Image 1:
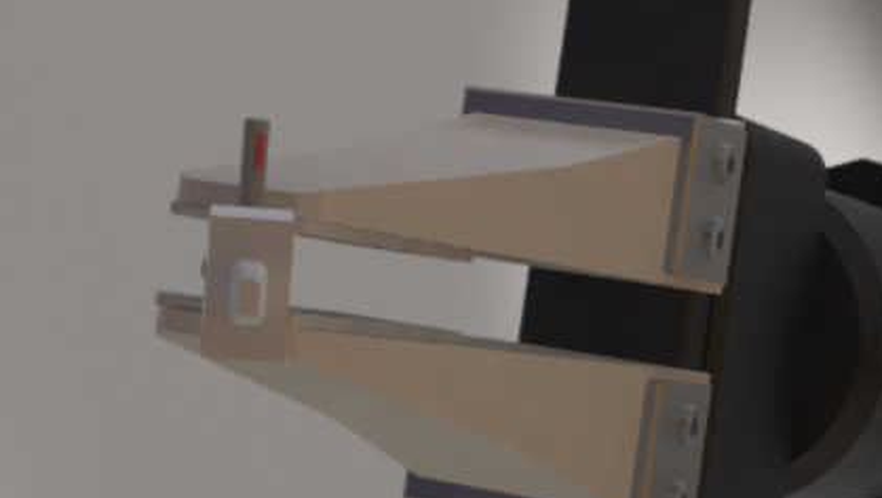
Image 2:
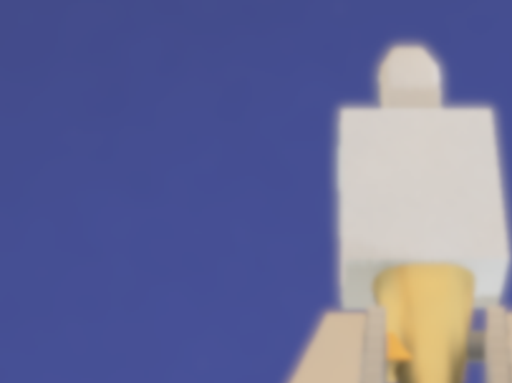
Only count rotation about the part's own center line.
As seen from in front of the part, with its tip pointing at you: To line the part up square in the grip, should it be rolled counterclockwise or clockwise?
clockwise
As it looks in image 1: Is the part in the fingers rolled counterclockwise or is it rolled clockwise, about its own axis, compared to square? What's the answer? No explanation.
counterclockwise
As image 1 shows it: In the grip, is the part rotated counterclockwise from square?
yes
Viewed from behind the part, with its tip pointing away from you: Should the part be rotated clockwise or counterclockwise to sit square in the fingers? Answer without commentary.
counterclockwise
